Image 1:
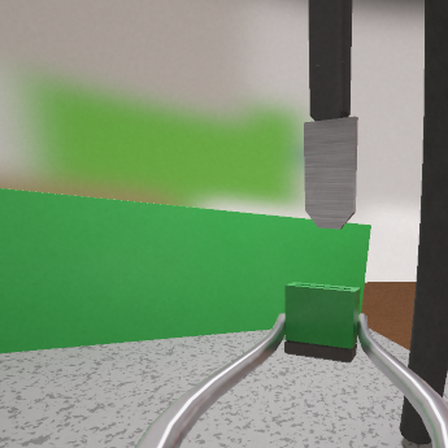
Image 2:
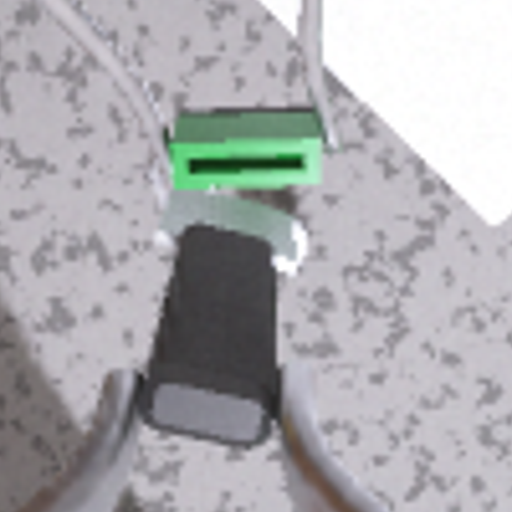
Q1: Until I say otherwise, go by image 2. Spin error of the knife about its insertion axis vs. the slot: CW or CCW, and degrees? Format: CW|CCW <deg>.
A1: CW 15.5
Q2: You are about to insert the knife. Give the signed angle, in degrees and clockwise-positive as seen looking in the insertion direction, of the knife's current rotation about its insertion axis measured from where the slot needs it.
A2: +15.5°
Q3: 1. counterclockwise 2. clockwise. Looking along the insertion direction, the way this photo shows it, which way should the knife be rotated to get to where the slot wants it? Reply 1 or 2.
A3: 1
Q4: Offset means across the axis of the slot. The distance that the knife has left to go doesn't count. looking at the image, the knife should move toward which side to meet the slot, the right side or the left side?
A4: the right side
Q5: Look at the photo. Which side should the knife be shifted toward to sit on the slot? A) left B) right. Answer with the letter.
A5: B
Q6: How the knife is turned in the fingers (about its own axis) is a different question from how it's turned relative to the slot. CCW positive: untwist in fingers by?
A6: +15.5°
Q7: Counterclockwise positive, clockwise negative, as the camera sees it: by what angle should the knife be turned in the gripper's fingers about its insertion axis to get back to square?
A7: 15.5°
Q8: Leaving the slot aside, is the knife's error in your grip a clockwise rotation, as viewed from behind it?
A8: Yes
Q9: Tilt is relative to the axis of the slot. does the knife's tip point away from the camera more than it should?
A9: yes
